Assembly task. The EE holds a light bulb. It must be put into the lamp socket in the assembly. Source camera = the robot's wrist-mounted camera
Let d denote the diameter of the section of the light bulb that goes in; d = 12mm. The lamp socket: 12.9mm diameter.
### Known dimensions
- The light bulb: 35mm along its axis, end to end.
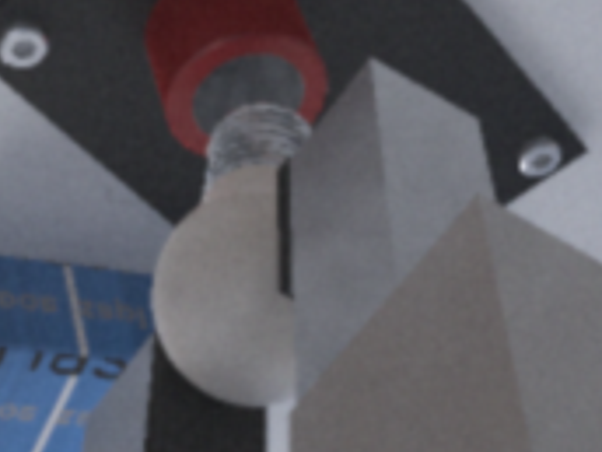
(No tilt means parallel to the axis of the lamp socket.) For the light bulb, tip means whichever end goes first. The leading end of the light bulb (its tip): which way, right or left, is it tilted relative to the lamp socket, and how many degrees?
Right, 12°
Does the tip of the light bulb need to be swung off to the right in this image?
No.
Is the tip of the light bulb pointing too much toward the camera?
No
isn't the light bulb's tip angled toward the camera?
no
